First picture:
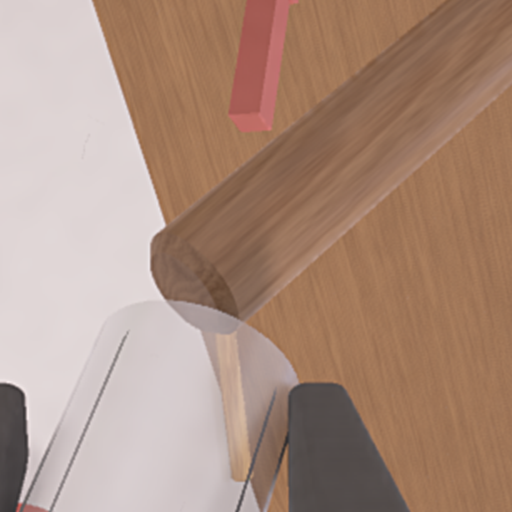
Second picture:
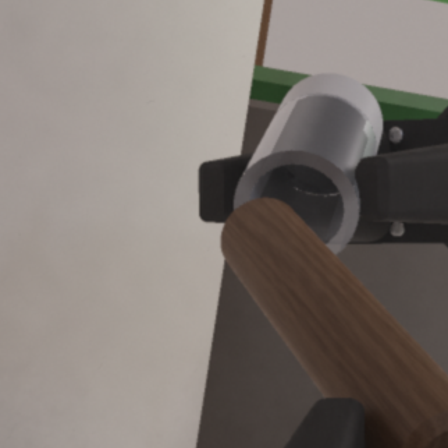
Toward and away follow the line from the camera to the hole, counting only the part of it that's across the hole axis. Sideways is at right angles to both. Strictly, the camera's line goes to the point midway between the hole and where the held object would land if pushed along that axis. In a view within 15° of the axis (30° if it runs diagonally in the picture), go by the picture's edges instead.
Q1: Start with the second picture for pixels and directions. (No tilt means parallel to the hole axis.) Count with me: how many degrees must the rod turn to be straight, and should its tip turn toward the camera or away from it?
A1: 13 degrees, toward the camera.

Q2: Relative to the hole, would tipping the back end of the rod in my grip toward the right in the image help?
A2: No

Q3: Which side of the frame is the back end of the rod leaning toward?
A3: Right

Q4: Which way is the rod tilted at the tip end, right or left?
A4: Left

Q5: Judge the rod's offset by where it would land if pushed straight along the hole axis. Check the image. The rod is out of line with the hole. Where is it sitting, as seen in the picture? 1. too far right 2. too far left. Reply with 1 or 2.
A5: 2

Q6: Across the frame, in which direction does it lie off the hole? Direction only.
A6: left

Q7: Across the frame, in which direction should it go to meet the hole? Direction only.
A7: right
